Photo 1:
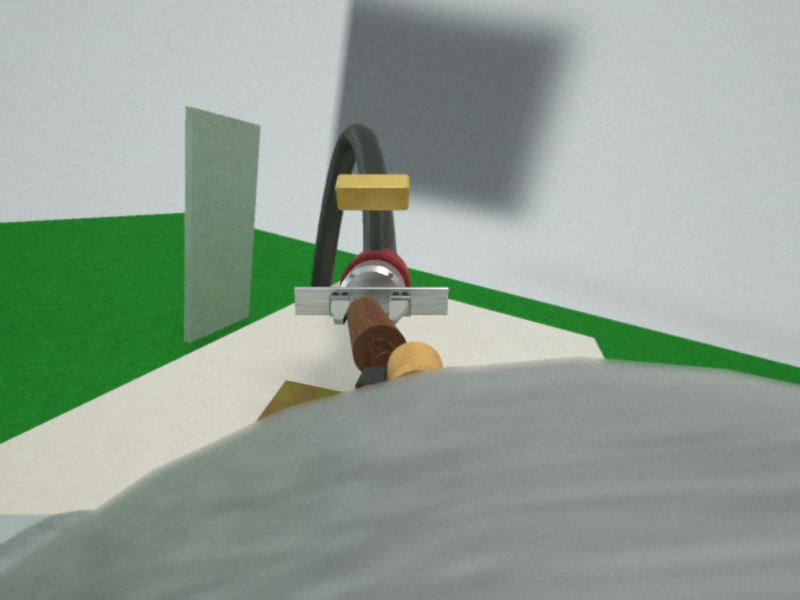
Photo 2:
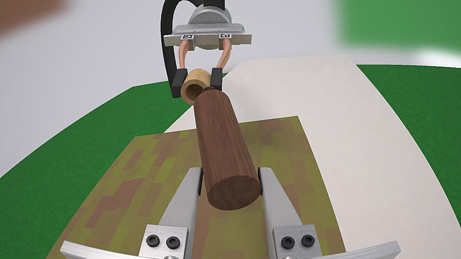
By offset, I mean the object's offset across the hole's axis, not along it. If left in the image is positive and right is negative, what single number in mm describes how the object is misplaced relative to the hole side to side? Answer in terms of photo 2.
-13 mm

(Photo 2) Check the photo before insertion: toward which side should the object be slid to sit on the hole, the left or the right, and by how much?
The left, 13 mm

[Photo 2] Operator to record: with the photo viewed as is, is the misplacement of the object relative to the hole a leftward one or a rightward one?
Rightward

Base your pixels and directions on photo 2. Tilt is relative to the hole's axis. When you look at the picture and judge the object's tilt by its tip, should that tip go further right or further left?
The tip should go further right.

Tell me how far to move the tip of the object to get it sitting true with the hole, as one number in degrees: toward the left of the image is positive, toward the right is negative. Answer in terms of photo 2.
-11°

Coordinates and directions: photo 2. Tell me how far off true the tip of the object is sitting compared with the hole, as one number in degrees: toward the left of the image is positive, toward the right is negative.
11°
